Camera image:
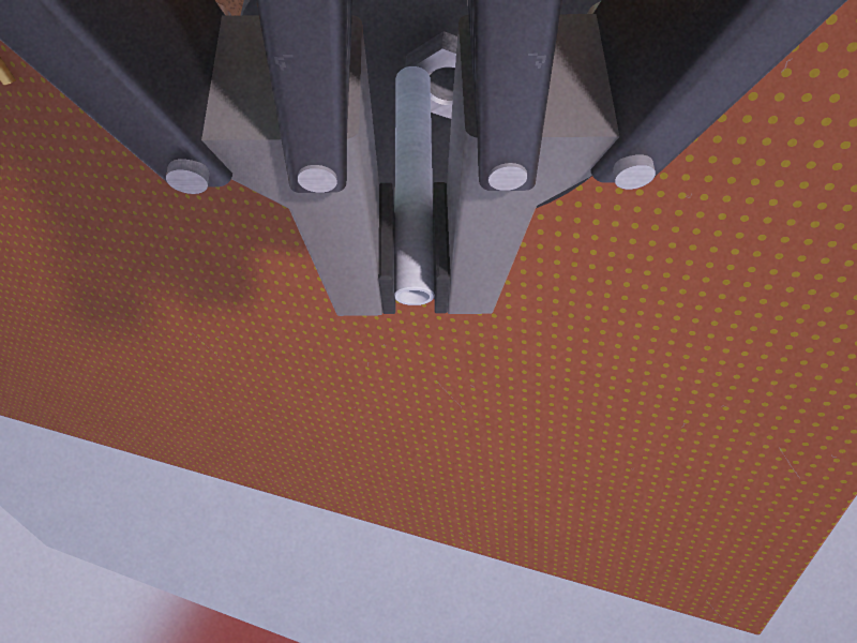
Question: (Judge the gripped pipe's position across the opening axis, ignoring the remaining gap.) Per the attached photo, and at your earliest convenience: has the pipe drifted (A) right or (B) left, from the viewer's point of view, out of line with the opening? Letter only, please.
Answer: B

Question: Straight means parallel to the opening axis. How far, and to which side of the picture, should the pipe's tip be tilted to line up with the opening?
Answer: 4° to the right

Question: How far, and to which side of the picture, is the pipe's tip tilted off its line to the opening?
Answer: 4° to the left

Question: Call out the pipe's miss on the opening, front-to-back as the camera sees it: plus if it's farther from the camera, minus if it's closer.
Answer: -3.3 mm
